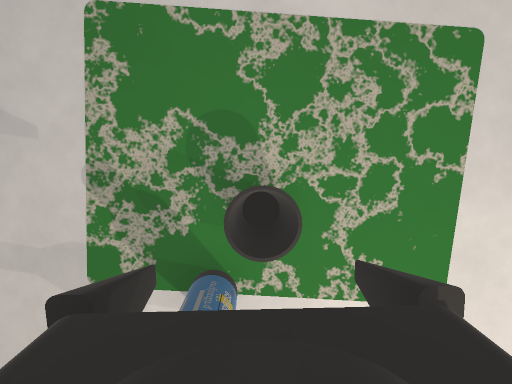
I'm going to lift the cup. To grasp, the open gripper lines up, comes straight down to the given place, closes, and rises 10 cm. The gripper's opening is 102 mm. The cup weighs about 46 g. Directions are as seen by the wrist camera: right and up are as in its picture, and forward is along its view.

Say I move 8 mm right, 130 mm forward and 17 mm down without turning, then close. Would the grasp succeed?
No.
